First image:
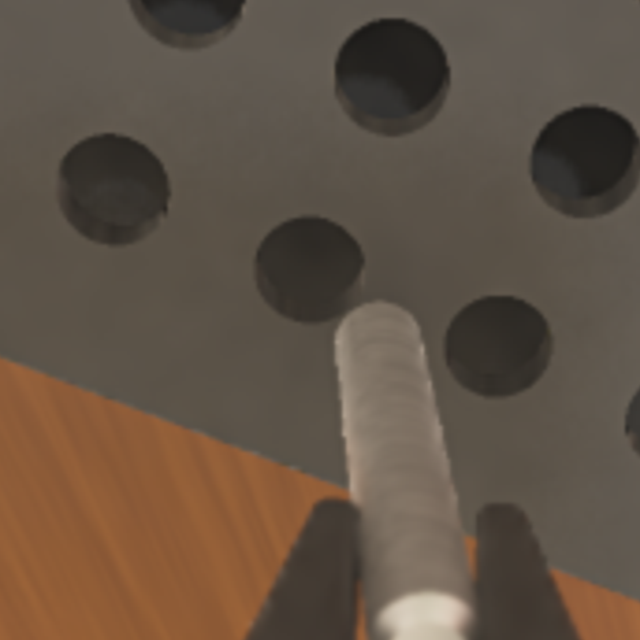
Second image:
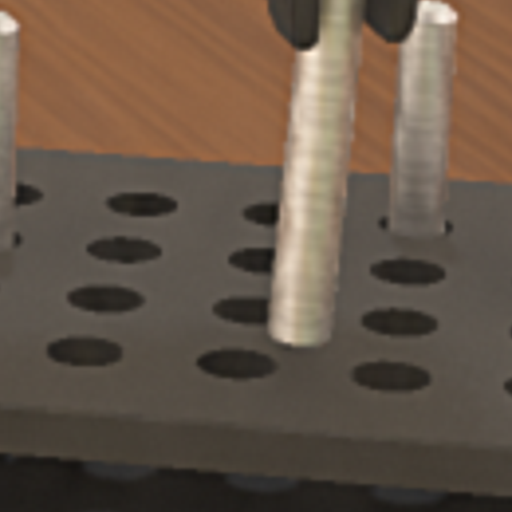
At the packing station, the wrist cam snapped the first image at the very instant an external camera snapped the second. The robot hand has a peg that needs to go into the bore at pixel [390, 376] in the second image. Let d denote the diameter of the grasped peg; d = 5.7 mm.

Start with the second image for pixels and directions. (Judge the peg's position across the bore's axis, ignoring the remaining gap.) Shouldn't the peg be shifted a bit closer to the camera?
No
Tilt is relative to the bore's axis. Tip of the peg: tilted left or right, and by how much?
Left by 3°
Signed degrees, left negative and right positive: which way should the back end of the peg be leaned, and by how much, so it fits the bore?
-3°
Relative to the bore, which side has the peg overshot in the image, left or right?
Left
